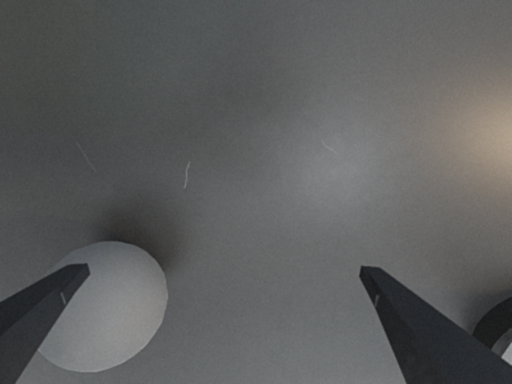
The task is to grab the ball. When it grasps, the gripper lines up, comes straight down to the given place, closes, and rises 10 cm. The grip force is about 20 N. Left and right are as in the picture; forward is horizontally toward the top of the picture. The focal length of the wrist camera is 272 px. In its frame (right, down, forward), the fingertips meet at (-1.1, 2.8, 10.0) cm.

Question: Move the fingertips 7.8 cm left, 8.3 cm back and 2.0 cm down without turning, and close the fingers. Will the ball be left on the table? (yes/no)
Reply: yes

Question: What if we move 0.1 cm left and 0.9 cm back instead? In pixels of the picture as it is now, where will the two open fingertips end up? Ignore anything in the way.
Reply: (92, 288) and (352, 290)

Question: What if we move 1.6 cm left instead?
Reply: (45, 268) and (316, 270)

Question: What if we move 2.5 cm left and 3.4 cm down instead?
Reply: (75, 221) and (282, 224)

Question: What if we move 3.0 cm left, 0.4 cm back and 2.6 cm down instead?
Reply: (58, 237) and (273, 239)

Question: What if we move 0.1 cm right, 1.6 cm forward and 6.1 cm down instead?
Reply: (145, 170) and (326, 173)

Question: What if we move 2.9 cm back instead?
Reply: (107, 326) and (348, 327)
